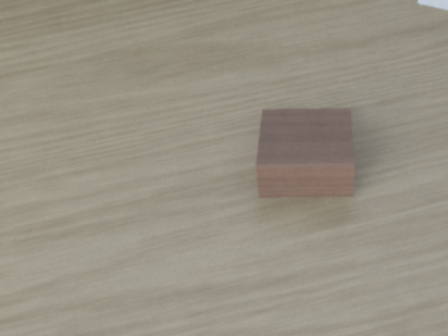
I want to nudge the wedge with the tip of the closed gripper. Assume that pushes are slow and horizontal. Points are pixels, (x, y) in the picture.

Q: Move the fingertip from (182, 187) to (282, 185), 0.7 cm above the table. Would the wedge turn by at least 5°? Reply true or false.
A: true
